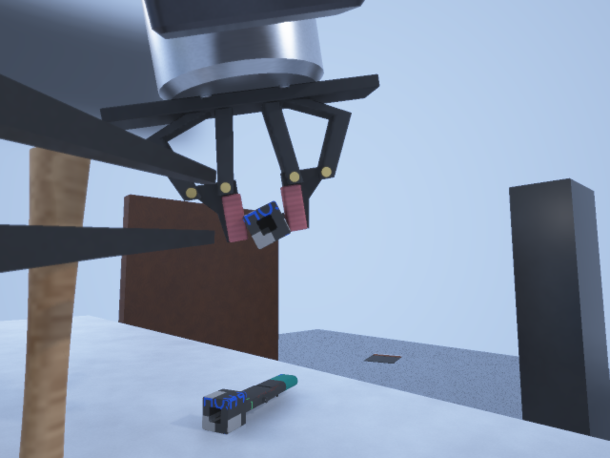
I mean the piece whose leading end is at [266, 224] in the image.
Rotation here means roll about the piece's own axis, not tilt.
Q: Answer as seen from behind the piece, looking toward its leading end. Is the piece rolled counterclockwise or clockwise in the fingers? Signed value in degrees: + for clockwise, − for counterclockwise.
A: 18
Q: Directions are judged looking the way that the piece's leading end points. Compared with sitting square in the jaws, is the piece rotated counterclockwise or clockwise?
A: clockwise
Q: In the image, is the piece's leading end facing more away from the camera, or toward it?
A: toward
